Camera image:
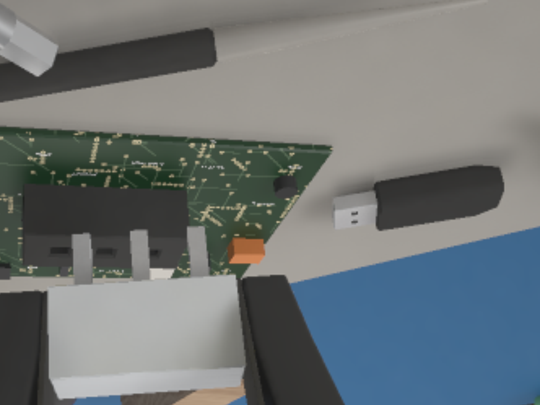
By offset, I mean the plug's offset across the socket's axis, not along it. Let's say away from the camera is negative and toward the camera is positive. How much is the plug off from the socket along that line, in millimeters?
+40.1 mm
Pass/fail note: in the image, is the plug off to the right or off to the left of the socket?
Off to the right
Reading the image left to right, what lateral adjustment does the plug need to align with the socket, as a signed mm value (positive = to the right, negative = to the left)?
-8.2 mm
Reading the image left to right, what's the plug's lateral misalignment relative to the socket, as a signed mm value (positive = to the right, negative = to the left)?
+8.2 mm
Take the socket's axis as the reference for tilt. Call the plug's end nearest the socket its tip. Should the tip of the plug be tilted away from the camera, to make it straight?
No
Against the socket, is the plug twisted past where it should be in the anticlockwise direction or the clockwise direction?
anticlockwise
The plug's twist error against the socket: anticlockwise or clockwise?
The twist error is anticlockwise.
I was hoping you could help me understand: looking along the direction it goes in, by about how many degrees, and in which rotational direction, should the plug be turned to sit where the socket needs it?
12° clockwise
